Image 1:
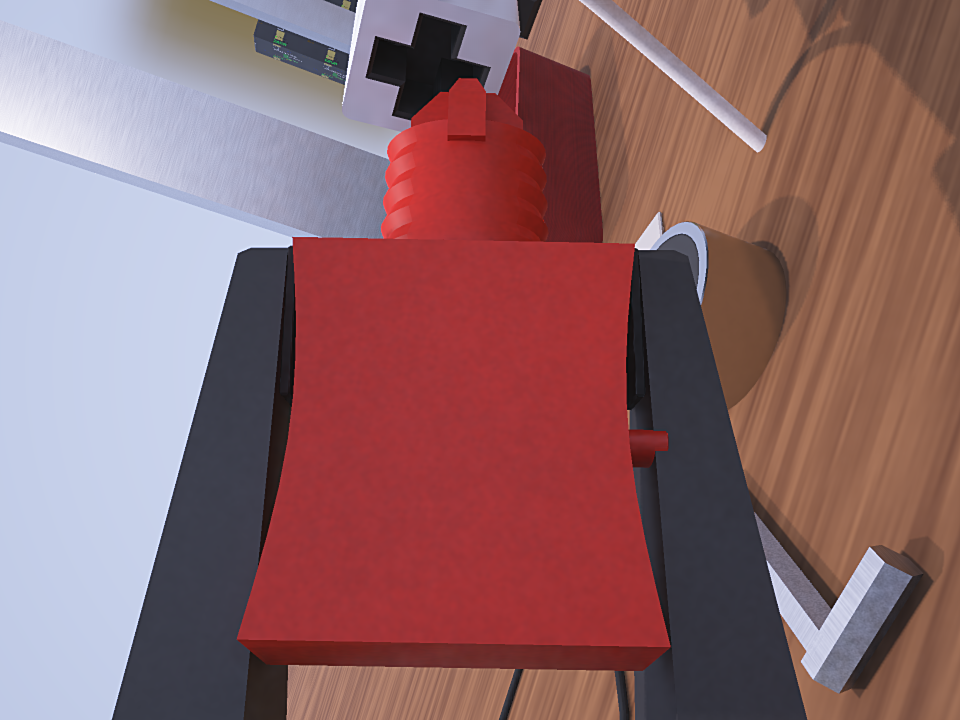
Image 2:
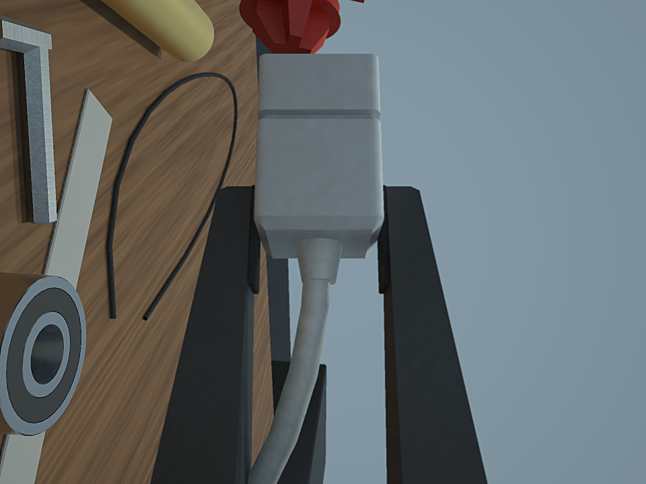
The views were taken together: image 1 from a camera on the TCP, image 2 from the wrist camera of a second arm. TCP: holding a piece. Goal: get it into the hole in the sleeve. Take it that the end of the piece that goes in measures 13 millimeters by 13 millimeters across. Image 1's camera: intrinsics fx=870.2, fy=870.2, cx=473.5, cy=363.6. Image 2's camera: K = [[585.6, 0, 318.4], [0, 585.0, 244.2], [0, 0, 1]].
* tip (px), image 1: (467, 99)
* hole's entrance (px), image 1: (427, 72)
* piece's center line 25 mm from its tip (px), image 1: (463, 270)
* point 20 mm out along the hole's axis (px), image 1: (424, 169)
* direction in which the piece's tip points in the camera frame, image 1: [0.01, -0.88, 0.47]
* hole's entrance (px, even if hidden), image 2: (318, 86)
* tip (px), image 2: (291, 50)
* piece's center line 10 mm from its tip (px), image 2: (290, 11)
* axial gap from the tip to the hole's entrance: 0.0061 m
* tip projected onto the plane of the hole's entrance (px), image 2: (290, 81)
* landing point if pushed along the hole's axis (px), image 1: (467, 72)
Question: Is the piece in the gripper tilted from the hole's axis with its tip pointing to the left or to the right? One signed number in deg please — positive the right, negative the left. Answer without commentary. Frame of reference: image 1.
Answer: 1
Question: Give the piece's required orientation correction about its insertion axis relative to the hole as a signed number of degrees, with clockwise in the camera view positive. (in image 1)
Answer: 16°
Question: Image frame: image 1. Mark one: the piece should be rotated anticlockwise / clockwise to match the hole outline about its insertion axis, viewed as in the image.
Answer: clockwise
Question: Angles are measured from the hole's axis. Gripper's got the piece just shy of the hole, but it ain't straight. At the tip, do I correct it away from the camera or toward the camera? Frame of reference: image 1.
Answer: Away
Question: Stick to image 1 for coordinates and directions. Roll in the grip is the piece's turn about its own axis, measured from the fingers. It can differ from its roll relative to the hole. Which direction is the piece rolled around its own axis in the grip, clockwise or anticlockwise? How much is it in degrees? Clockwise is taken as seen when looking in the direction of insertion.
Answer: 0°
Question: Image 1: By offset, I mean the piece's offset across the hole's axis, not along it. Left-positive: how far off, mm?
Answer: -5.0 mm
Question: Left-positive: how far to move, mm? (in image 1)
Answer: 5.0 mm
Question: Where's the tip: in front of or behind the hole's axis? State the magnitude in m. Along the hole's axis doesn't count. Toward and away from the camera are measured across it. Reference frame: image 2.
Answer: 0.0013 m in front
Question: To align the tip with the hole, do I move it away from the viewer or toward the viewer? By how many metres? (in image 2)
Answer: 0.0013 m away
